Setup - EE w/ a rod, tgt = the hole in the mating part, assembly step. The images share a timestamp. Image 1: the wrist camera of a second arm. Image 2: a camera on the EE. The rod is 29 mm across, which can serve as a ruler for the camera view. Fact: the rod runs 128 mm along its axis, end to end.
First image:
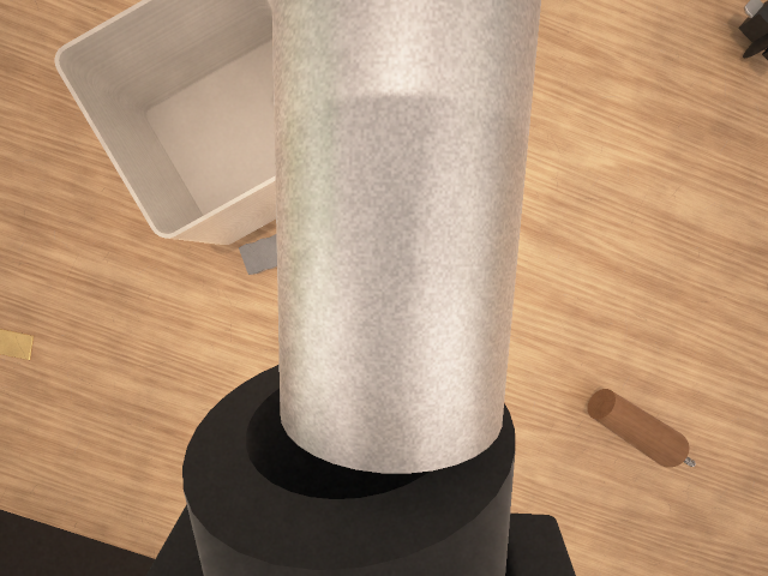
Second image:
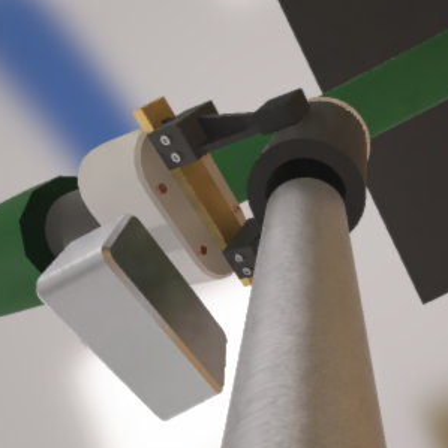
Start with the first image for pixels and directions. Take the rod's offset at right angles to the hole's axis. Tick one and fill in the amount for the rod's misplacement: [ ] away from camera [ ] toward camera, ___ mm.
Toward camera, 3 mm
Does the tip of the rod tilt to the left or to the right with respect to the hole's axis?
Left
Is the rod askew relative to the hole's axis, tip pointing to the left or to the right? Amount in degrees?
Left, 4°
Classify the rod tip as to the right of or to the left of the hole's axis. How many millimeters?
Right, 5 mm
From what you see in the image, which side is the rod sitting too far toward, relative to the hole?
The right
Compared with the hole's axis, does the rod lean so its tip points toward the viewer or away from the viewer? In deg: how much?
Toward, 6°
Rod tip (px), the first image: (391, 400)
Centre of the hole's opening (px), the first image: (356, 411)
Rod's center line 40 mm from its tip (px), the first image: (403, 83)
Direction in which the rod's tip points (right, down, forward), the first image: [-0.03, 0.99, 0.16]
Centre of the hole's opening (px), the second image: (306, 196)
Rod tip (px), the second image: (305, 214)
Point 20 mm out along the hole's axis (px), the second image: (298, 221)
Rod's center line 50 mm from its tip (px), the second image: (305, 300)
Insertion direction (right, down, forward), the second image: [0.06, -0.47, 0.88]
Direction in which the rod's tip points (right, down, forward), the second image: [-0.07, -0.48, 0.88]
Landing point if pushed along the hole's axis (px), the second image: (307, 210)
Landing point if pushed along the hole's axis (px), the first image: (392, 420)
